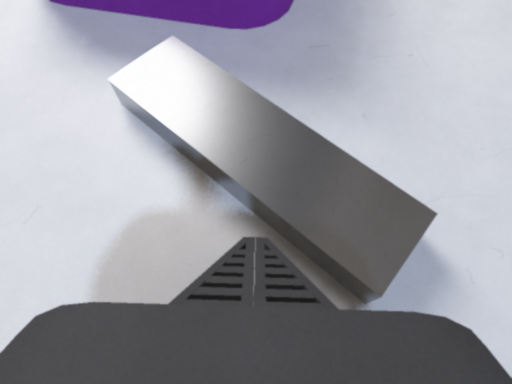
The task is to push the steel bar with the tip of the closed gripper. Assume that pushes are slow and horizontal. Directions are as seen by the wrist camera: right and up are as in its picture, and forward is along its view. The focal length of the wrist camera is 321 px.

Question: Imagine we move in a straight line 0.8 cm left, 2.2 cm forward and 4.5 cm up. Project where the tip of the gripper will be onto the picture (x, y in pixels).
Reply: [237, 152]

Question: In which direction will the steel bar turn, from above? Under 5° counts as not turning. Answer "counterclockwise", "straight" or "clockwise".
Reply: straight
